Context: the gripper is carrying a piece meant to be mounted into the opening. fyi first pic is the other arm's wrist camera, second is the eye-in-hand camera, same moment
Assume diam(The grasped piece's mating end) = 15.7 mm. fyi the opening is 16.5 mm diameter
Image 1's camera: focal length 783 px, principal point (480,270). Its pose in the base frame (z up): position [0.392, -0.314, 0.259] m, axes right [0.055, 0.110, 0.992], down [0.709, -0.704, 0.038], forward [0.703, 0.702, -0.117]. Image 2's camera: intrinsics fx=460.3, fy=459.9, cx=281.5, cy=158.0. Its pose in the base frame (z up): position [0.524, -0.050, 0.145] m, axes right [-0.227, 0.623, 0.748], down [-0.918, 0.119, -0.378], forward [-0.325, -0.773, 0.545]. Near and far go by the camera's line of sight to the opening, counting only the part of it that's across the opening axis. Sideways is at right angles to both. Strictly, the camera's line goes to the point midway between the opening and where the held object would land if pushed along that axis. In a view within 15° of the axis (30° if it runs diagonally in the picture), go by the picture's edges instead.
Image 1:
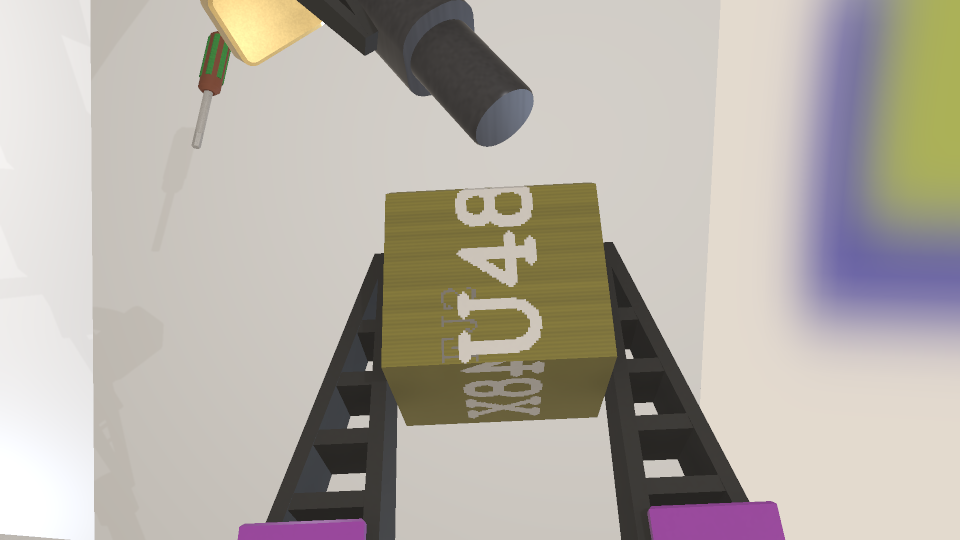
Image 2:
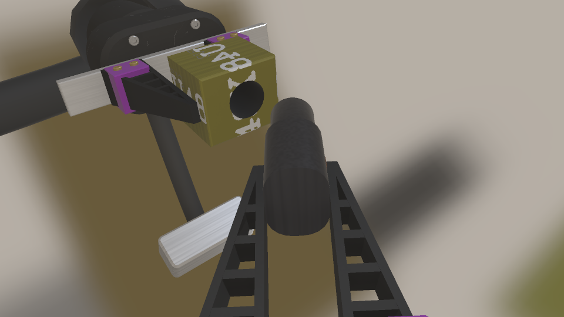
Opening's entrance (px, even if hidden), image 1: (501,232)
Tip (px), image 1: (505,118)
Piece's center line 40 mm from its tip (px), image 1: (398,5)
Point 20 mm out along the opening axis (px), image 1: (496,143)
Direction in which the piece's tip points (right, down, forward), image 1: [0.59, 0.71, -0.39]
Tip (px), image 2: (292,115)
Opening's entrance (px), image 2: (247,99)
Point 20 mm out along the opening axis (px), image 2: (274,118)
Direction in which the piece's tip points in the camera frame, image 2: [-0.01, -0.57, 0.82]
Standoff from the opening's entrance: 29 mm
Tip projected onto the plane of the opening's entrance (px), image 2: (250,88)
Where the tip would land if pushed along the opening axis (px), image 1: (512,243)
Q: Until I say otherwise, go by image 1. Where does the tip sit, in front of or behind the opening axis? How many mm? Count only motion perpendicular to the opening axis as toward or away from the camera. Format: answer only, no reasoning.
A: Behind, 5 mm
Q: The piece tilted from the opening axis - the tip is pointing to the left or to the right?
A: Right
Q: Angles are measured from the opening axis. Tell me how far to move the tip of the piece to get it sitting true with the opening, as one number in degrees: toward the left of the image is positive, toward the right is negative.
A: 34°
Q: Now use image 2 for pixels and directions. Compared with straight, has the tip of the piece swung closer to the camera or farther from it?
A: farther
